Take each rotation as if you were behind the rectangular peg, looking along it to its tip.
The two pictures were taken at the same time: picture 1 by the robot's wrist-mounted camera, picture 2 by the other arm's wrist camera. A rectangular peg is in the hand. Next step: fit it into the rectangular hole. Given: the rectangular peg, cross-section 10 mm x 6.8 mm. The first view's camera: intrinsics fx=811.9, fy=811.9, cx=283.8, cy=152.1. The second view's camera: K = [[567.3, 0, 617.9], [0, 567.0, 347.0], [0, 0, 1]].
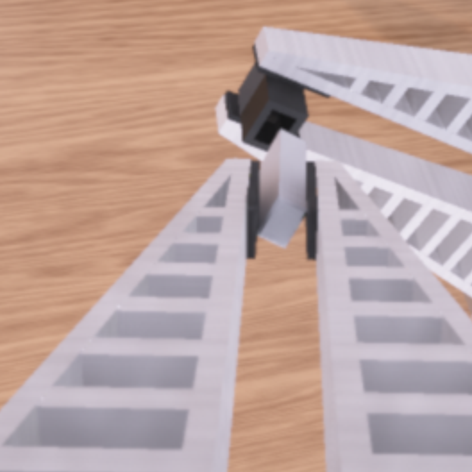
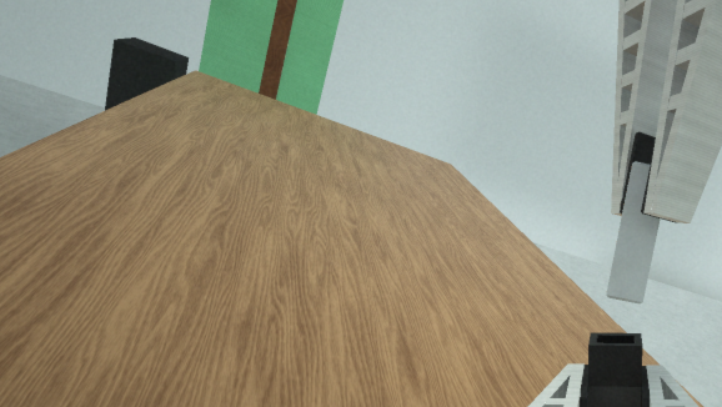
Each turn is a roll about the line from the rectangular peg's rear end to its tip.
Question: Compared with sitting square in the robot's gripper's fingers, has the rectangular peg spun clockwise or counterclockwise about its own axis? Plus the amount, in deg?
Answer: Clockwise, 27.4°
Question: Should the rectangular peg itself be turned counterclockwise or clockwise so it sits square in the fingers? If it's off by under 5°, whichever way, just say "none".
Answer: Counterclockwise
